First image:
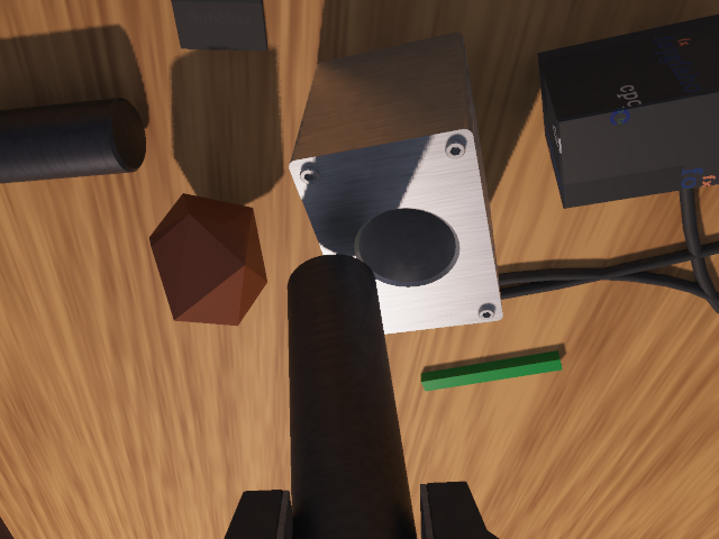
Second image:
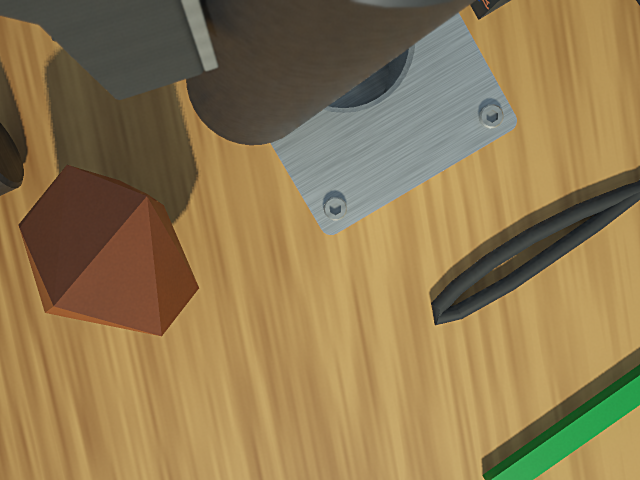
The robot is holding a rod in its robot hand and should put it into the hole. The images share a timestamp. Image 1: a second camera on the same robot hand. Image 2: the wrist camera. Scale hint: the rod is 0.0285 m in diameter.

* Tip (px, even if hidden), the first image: (331, 283)
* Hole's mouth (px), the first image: (406, 249)
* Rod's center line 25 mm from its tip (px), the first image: (337, 344)
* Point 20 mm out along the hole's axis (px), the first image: (405, 292)
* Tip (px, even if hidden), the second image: (251, 81)
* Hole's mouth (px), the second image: (343, 39)
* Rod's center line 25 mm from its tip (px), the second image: (262, 57)
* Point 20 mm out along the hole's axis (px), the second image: (348, 19)
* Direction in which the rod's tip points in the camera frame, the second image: [-0.18, -0.06, 0.98]
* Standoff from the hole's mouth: 12 mm
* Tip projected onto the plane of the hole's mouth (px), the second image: (255, 88)
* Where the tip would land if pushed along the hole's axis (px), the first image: (335, 258)
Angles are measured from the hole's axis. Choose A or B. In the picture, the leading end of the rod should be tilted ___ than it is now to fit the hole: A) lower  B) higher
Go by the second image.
B
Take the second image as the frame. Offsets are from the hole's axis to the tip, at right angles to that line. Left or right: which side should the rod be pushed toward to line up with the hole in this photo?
right
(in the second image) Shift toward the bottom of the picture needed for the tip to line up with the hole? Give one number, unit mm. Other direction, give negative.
-12
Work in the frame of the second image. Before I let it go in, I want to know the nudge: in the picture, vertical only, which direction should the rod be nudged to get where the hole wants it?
Up
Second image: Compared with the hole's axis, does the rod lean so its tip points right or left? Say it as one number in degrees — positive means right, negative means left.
-9.6
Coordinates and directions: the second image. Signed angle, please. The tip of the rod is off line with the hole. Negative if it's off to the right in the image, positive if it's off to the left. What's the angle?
9.6°
